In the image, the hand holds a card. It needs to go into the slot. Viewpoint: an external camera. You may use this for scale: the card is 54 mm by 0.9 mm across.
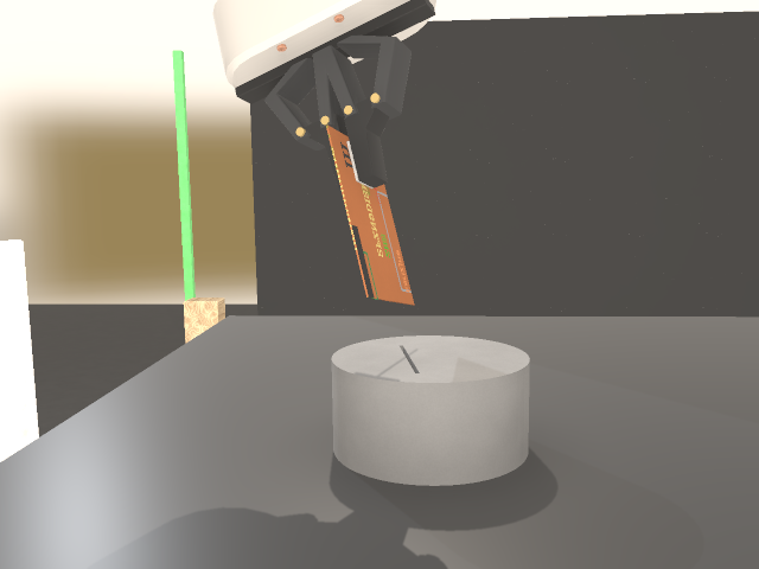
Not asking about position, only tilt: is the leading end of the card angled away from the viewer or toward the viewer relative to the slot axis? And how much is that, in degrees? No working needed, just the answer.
toward, 20°
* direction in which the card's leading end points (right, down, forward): [0.23, 0.95, -0.20]
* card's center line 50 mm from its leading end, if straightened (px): [391, 197]
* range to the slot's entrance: 34.7 cm
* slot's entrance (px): [408, 358]
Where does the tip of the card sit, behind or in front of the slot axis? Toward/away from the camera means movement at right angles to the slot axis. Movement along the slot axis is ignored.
behind
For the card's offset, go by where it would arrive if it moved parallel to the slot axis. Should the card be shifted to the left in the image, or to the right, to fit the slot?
It should be shifted to the right.
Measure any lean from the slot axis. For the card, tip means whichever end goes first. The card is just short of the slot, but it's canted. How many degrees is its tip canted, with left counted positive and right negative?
-13°
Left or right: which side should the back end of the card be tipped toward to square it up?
Right
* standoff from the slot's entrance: 25 mm
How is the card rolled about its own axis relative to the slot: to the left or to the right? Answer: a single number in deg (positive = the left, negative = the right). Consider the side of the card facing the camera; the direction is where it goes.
29
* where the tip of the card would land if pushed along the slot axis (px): [392, 352]
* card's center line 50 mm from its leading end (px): [368, 205]
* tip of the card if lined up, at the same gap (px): [408, 305]
